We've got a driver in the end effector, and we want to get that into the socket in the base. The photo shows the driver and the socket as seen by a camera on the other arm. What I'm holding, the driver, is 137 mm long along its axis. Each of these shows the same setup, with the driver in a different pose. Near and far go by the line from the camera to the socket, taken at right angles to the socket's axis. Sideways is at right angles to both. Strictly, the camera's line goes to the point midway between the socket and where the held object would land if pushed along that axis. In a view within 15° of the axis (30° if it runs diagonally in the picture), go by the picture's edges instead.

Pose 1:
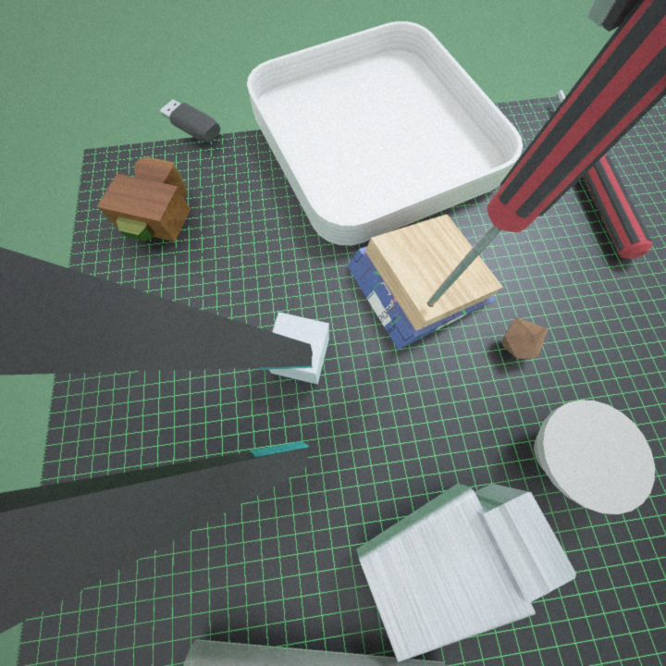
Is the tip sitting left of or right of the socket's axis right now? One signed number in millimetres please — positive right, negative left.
-0.3

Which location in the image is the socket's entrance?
(430, 303)

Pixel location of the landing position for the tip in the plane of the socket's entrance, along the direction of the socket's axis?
(426, 307)

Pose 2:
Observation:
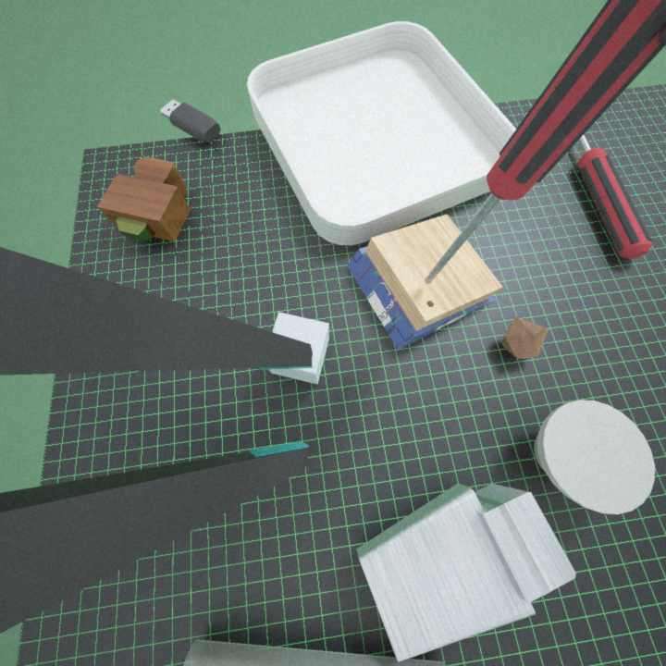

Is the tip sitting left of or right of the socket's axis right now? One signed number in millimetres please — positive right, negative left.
-8.8

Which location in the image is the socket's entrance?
(430, 303)

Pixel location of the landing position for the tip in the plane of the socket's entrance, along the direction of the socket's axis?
(422, 286)

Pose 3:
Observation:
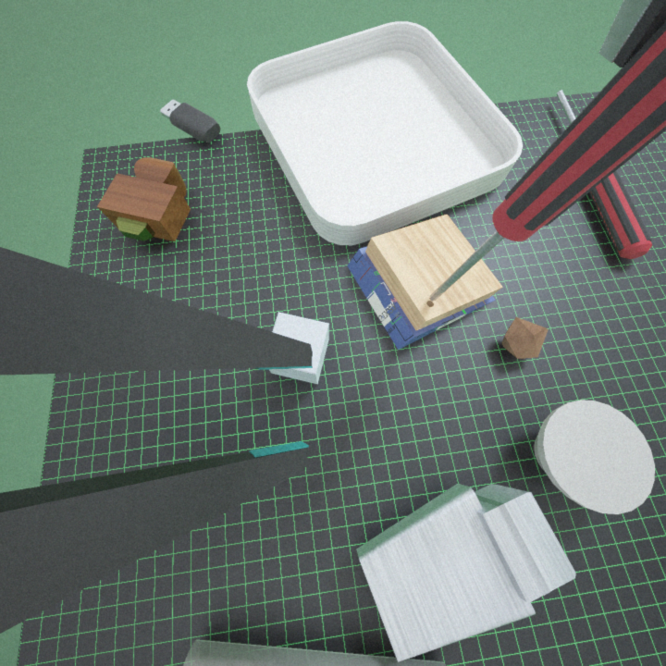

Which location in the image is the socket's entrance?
(430, 303)

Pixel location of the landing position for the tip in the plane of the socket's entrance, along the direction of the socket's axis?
(430, 300)

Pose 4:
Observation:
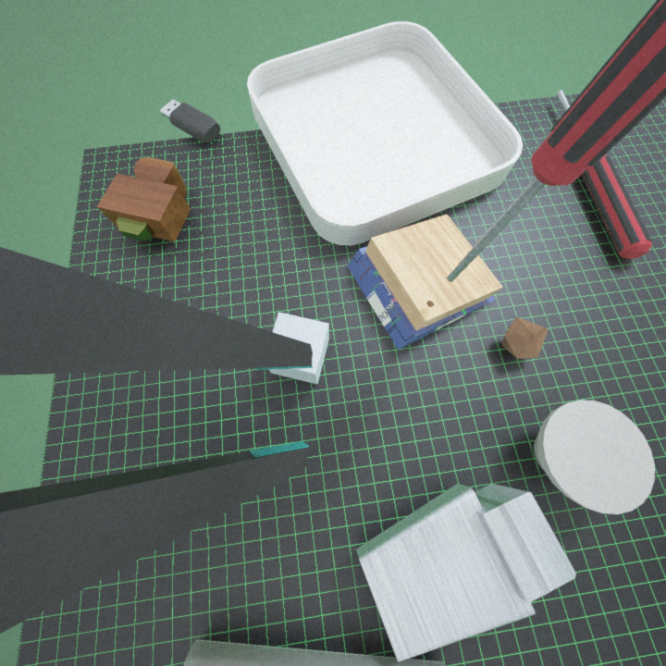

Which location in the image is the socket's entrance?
(430, 303)

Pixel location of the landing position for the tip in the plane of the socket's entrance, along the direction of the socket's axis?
(432, 297)

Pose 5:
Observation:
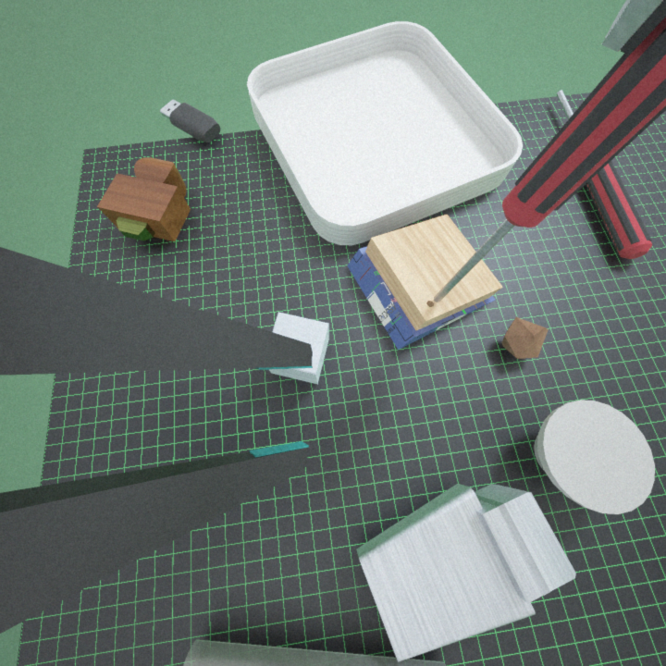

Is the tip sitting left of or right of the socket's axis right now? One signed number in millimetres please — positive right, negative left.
0.8

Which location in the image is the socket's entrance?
(430, 303)

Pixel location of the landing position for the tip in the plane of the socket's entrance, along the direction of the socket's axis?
(434, 301)

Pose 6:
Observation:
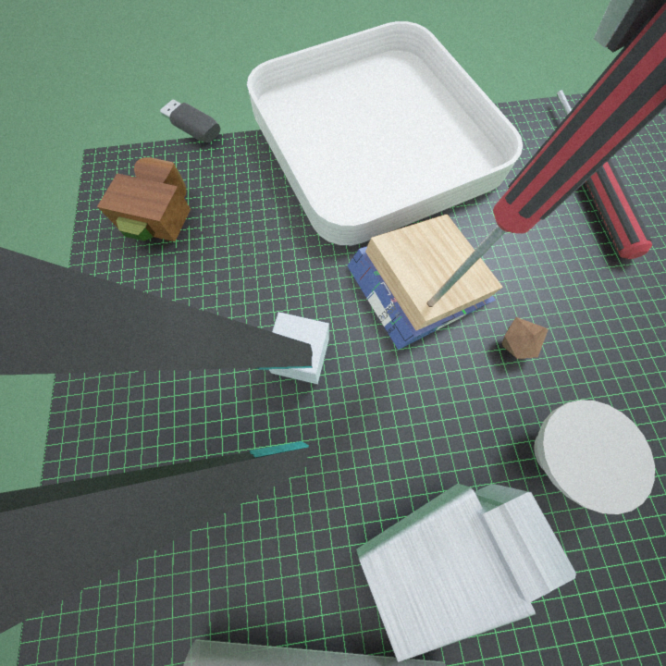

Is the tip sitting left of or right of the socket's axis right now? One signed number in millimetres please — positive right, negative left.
0.0

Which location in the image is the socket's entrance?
(430, 303)

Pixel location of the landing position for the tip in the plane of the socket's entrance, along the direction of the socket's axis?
(430, 303)

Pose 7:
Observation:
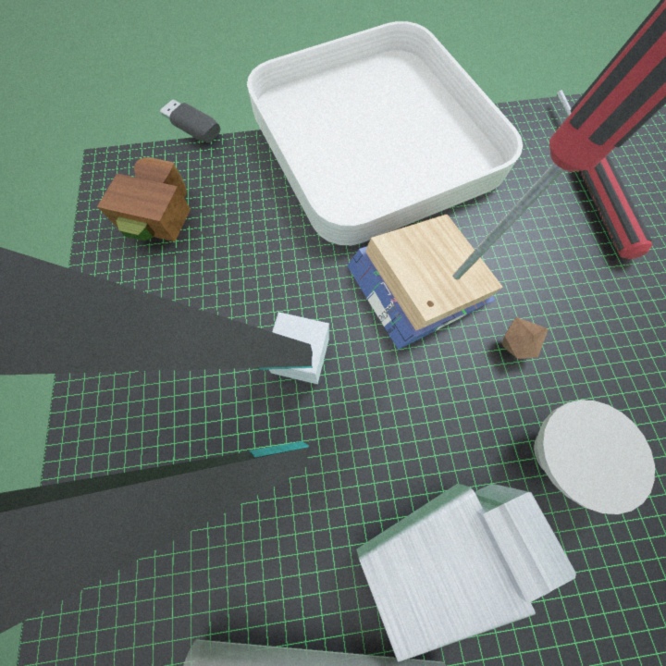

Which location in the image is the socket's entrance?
(430, 303)

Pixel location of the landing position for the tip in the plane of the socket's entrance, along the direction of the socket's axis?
(430, 303)

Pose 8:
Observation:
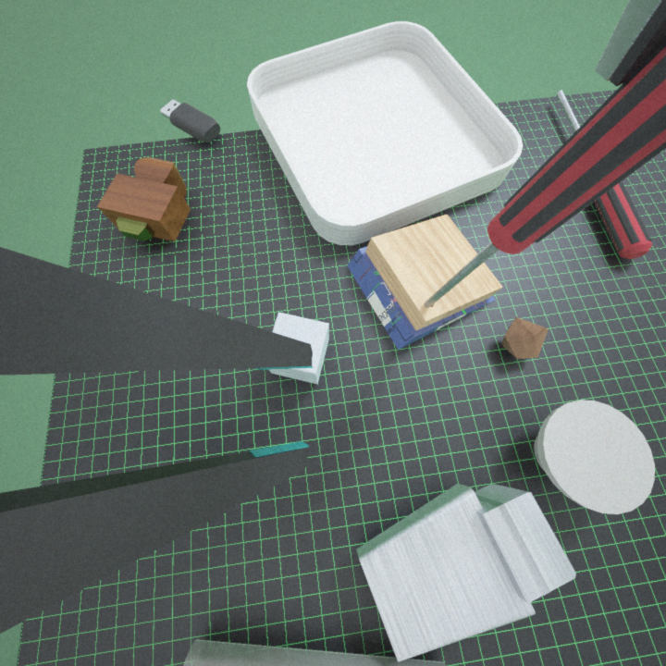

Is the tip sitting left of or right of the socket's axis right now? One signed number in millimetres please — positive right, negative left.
-0.9

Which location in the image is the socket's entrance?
(430, 303)

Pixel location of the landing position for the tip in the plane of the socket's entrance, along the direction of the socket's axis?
(426, 305)
